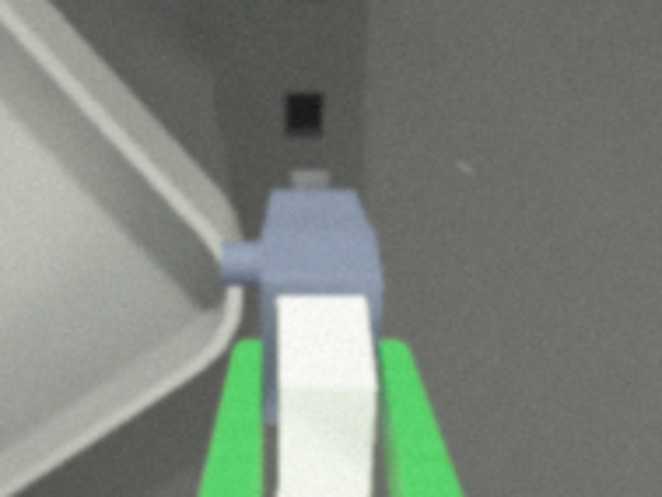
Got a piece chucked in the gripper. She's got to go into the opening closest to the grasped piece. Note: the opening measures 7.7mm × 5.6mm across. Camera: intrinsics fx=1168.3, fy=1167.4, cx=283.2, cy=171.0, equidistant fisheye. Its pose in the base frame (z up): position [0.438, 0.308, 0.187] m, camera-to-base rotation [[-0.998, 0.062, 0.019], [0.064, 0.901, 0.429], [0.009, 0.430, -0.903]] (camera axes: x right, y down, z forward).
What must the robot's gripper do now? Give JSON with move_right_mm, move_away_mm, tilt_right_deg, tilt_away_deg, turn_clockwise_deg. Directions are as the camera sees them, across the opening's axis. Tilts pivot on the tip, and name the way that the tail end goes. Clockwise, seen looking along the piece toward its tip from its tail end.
{"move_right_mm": 0.0, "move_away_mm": 0.0, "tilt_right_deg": 0, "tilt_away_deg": 0, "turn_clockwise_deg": 0}
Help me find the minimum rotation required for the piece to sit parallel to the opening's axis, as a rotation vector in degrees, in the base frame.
[0, 0, 0]
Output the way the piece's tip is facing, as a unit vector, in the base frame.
[0.00, 0.00, -1.00]
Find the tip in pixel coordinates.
[309, 193]
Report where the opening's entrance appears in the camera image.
[304, 115]
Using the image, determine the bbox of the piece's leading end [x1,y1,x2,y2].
[291, 170, 328, 216]
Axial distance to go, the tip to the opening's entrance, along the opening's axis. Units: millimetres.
27 mm
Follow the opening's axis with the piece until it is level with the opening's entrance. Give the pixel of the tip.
[304, 115]
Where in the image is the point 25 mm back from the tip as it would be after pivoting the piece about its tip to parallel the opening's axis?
[315, 293]
